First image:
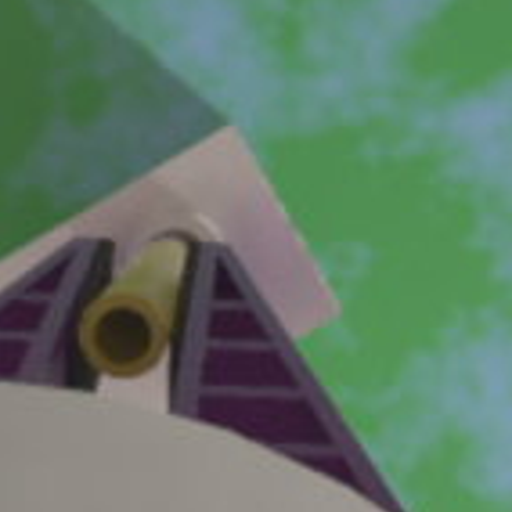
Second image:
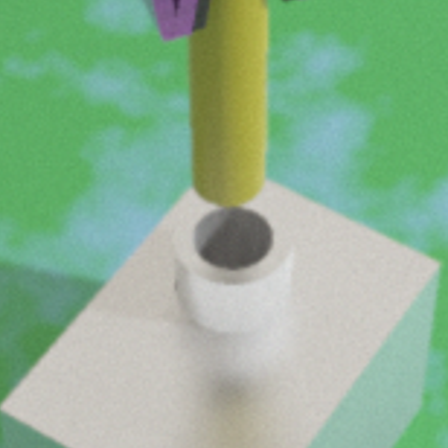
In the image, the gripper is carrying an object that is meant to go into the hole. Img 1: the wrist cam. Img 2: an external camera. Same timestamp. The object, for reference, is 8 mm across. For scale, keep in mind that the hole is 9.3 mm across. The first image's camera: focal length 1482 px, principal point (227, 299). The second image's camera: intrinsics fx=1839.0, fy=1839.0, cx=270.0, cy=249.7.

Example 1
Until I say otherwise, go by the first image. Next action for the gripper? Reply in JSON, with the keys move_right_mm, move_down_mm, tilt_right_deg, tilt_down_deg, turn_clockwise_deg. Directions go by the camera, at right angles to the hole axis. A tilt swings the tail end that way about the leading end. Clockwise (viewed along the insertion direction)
{"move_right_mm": 0.5, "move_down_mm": 0.1, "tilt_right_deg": 0, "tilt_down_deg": 0, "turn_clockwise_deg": 0}
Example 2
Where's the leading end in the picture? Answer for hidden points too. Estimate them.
(166, 269)
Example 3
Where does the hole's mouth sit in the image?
(175, 262)
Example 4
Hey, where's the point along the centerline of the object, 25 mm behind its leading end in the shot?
(152, 290)
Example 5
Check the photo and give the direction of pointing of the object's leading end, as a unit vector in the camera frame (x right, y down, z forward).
[0.02, -0.12, 0.99]
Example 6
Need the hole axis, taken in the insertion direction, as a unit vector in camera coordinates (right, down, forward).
[0.02, -0.12, 0.99]
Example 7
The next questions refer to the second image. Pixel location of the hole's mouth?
(232, 237)
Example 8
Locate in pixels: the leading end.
(228, 179)
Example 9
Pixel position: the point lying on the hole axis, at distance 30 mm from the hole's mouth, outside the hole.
(231, 48)
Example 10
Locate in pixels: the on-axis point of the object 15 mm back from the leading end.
(227, 82)
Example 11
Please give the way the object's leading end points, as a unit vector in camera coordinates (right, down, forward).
[-0.01, 0.62, 0.78]
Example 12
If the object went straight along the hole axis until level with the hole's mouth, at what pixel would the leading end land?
(228, 238)
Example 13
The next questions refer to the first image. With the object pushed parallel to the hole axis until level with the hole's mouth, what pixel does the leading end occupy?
(171, 262)
